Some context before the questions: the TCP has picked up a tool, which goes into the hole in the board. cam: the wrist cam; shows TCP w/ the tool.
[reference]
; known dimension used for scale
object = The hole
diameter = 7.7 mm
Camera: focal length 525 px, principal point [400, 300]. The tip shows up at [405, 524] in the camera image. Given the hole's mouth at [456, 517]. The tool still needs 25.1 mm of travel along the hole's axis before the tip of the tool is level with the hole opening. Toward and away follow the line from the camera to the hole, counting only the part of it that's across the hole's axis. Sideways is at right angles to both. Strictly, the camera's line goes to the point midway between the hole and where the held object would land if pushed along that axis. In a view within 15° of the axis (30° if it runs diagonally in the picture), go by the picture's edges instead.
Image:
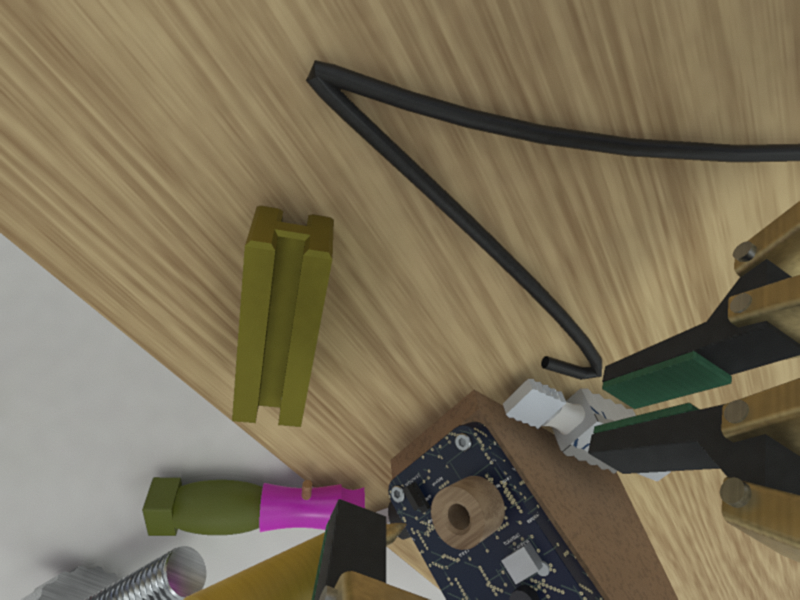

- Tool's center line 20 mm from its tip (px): [354, 552]
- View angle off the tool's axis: 42 degrees
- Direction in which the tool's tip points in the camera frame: [0.60, 0.02, 0.80]
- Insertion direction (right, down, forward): [0.58, 0.04, 0.81]
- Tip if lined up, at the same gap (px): [409, 546]
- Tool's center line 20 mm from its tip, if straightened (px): [356, 550]
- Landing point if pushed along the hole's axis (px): [452, 498]

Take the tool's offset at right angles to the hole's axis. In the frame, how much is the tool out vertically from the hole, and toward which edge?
5.2 mm, toward the top edge

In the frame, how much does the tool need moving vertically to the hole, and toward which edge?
5.2 mm, toward the bottom edge

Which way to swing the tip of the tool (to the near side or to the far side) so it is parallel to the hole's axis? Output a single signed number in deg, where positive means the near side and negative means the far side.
-2

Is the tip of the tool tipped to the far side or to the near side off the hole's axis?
Near side
